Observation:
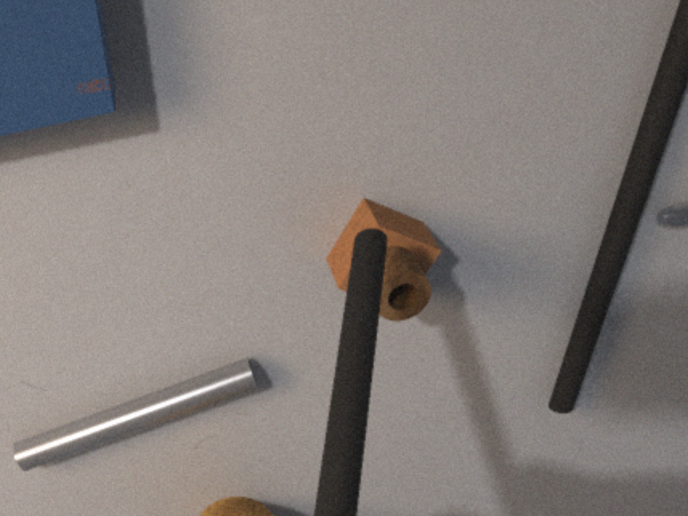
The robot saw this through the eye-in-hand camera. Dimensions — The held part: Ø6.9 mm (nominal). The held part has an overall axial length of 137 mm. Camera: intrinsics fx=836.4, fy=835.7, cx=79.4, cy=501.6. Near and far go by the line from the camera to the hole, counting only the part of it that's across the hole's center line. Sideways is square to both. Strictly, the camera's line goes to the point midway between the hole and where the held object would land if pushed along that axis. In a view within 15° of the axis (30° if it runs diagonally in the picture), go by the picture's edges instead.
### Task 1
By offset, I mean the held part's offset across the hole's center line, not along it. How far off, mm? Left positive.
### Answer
0.7 mm
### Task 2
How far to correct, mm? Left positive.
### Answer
-0.7 mm
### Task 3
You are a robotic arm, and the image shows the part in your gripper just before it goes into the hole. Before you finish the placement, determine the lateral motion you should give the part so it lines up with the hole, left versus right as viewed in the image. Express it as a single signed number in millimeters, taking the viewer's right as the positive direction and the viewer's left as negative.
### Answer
+0.7 mm
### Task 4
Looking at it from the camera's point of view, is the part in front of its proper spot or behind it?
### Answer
front
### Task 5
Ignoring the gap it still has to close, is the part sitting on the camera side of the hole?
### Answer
Yes
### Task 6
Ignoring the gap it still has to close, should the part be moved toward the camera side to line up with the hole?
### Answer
No
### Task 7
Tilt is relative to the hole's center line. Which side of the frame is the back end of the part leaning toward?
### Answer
Left
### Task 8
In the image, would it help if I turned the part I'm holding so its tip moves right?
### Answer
No
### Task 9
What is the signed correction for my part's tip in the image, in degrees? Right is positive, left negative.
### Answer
-18.9°
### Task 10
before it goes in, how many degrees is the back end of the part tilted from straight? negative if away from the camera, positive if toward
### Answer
-2.6°
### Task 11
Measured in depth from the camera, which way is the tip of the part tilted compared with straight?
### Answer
Toward the camera
